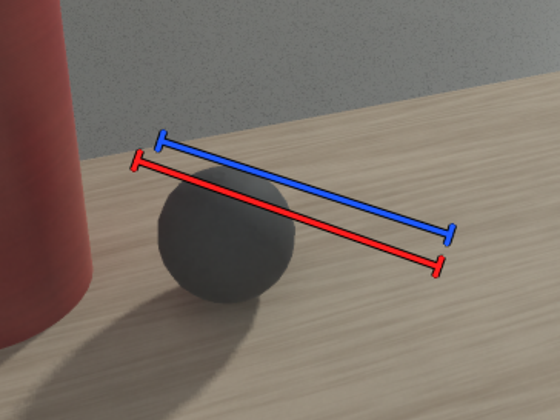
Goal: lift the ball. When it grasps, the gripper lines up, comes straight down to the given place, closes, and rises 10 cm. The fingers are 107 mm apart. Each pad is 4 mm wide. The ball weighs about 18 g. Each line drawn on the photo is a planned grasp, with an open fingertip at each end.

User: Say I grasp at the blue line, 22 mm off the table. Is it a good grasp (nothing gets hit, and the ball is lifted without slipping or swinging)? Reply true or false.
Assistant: false
